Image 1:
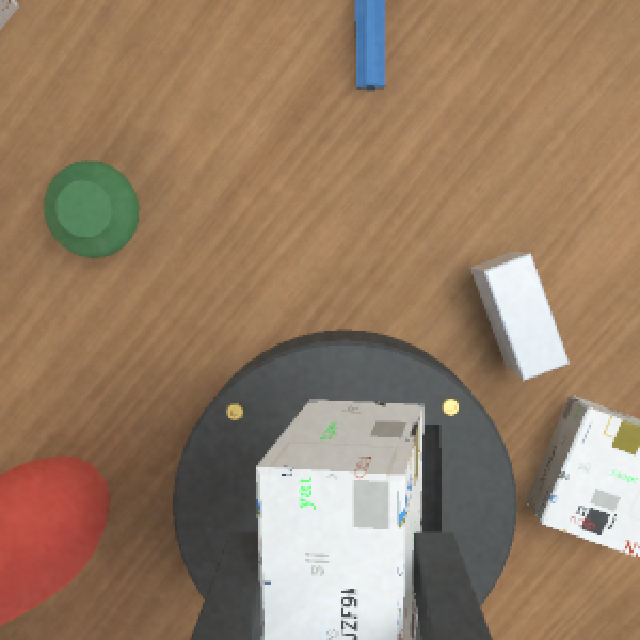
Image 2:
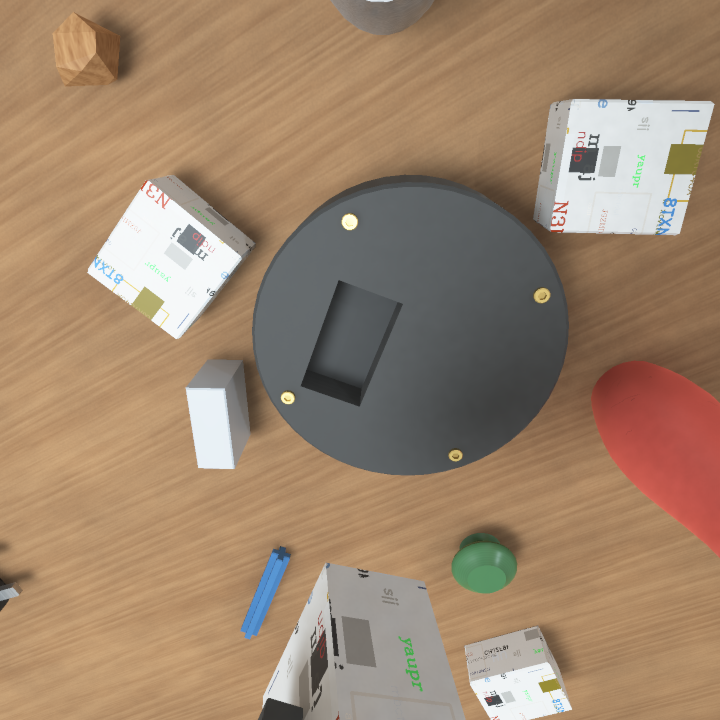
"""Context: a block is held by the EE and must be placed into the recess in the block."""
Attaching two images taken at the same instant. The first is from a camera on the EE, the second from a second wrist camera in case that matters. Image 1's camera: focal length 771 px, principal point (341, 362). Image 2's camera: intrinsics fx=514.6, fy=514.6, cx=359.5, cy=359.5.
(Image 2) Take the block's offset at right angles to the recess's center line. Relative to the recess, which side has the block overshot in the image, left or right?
Right
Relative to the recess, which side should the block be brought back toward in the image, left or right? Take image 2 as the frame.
Left
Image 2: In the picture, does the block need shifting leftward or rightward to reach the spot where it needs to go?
It needs shifting leftward.
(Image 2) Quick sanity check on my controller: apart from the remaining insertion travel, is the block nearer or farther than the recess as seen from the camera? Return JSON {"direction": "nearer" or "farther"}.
{"direction": "farther"}
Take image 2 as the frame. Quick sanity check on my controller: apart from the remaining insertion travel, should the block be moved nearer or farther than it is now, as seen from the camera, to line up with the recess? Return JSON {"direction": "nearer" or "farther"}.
{"direction": "nearer"}
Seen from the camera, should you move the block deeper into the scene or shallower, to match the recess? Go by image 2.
Shallower
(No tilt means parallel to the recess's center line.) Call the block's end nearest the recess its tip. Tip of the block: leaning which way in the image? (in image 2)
Left
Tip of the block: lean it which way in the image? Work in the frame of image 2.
Right
